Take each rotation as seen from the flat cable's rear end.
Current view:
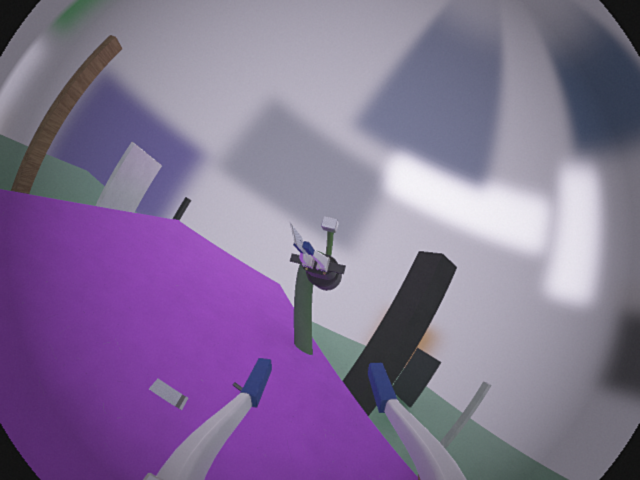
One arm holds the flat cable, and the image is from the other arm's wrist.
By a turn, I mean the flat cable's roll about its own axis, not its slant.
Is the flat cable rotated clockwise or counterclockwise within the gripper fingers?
clockwise
